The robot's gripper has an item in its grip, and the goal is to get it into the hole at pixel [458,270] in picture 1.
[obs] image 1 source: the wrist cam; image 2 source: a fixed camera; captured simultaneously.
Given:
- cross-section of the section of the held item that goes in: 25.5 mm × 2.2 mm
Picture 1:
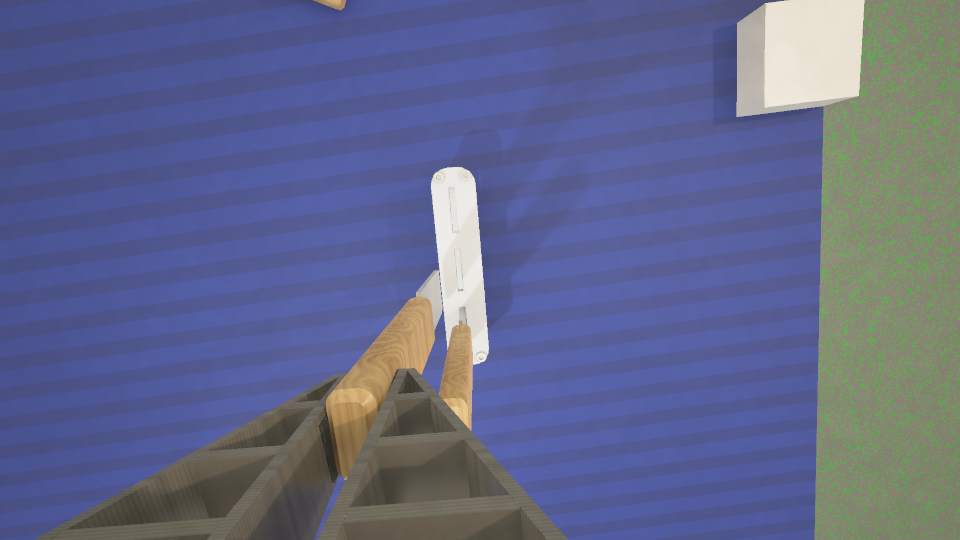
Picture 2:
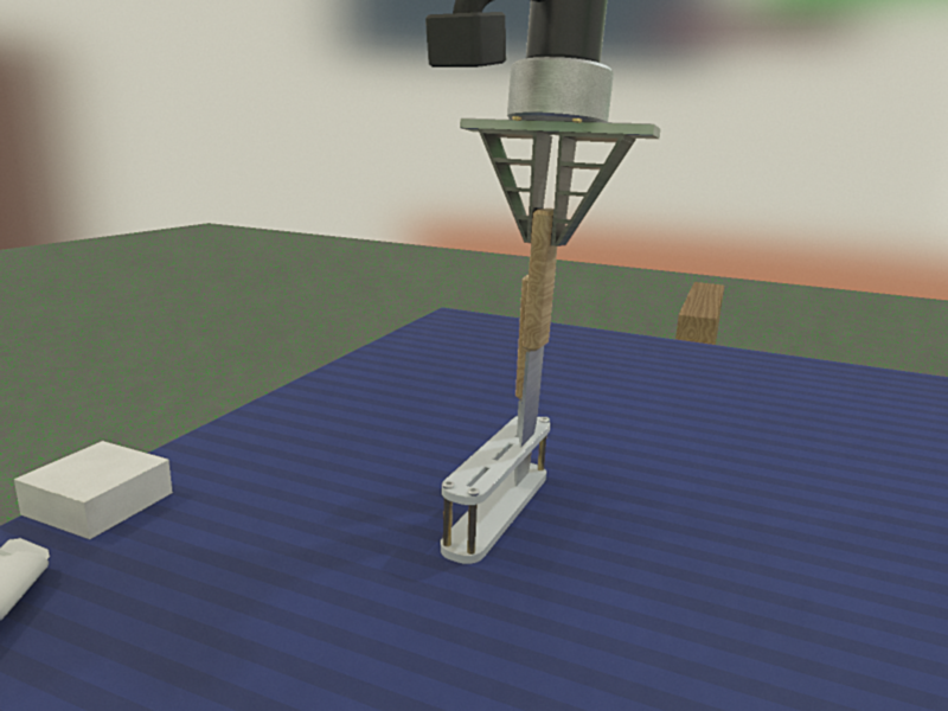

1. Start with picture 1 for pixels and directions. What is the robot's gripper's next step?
Shift the item 11.3 mm to the right and 10.3 mm toward the top of the picture. Then slide it straight in.
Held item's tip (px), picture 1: [439, 288]
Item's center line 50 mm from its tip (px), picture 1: [426, 312]
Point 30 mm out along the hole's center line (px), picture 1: [455, 280]
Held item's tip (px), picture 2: [527, 440]
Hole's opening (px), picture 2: [503, 451]
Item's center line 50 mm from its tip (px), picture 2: [533, 366]
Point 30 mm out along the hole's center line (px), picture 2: [505, 407]
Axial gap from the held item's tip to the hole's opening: 6.3 mm
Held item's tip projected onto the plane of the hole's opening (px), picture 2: [526, 449]
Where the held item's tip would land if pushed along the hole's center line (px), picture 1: [440, 286]
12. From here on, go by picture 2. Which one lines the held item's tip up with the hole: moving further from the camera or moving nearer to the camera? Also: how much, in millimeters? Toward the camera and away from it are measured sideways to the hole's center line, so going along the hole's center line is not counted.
Nearer, 4.4 mm
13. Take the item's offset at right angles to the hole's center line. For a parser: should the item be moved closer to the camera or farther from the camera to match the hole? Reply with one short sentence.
It should be moved closer to the camera.
